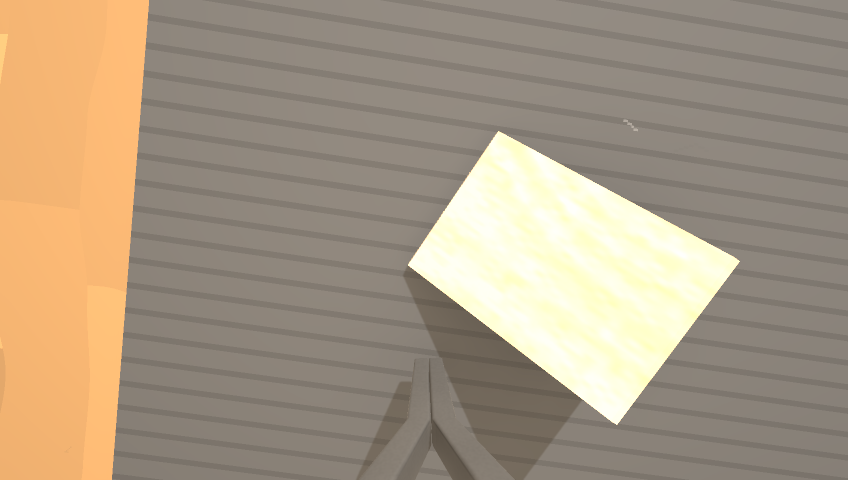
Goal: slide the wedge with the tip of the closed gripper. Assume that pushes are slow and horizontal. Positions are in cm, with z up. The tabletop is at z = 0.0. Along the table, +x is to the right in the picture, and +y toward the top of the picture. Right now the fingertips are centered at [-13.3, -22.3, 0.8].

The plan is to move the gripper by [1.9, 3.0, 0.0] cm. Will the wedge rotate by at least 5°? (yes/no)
yes

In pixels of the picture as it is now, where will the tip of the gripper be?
[488, 281]

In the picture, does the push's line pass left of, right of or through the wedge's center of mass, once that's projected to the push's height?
Left of it

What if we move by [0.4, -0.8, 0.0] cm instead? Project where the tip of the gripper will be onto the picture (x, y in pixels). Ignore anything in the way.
[442, 395]
